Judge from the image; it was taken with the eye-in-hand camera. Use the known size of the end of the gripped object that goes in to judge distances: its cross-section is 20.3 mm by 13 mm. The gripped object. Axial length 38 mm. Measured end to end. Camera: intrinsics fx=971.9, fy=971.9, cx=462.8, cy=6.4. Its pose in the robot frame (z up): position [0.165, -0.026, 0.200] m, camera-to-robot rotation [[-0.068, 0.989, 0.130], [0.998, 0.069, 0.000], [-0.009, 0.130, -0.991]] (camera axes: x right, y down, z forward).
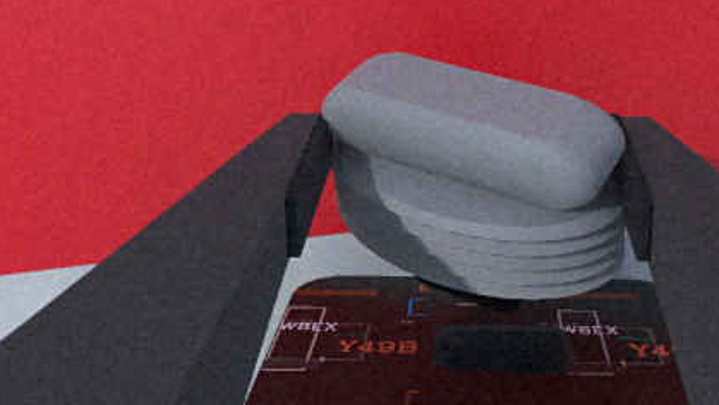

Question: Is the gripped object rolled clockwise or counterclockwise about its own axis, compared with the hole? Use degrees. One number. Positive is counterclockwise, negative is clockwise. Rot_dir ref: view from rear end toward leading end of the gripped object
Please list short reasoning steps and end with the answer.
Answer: Across its leading end, its midline runs from [430, 257] to [528, 291]
Matched to the hole, that would run from [422, 276] to [533, 271]
So it's rolled about 29° clockwise
So: -29
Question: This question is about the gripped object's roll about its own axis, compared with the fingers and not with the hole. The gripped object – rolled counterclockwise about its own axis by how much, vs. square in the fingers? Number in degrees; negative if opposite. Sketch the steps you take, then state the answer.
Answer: Across its leading end, its midline runs from [430, 257] to [528, 291]
Square in the fingers, that would run from [422, 276] to [533, 272]
So it's rolled about 28° clockwise
So: -28
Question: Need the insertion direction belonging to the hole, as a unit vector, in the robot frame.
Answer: [1.00, 0.06, 0.00]
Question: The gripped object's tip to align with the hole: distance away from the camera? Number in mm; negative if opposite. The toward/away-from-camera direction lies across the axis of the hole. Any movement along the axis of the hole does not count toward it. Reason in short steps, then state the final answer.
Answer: Leading end at [478, 274], hole at [502, 346]
Gap along the axis ≈ 14.1 mm
Pushed straight in, it lands at [477, 351]
Its miss has a component of 4.9 px towards the camera
Scale that way ≈ 2.72 px/mm
Offset = 4.9 / 2.72 = 1.8 mm
So: 1.8
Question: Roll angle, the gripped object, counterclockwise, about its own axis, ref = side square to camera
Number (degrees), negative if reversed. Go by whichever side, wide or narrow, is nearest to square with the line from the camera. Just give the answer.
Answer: -31
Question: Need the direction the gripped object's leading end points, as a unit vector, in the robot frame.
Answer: [0.92, 0.12, -0.37]
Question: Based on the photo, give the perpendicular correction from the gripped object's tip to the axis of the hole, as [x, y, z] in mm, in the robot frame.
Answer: [-0.3, 4.5, -1.7]
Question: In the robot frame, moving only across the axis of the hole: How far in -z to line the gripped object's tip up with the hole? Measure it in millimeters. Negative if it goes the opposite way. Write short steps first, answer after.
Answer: Move right ≈ 4.4 mm, along [-0.06, 1.00, 0.02]
Move away from the camera ≈ 1.8 mm, along [0.00, 0.02, -1.00]
z: 4.4 × 0.02 + 1.8 × -1.0 = -1.7 mm
So: 1.7
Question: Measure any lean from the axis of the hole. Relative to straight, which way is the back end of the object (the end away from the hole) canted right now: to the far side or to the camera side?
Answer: Camera side
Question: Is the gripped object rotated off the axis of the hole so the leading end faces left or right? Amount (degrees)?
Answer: 3 degrees right
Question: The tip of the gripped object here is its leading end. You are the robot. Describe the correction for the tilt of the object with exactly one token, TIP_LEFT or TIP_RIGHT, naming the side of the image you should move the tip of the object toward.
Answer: TIP_LEFT
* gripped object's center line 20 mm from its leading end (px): [471, 183]
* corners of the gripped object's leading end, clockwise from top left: [447, 235], [543, 268], [512, 317], [412, 279]
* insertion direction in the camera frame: [-0.01, 0.99, 0.13]
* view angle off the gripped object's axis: 46 degrees
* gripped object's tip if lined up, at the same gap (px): [503, 270]
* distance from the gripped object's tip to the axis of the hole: 4.8 mm
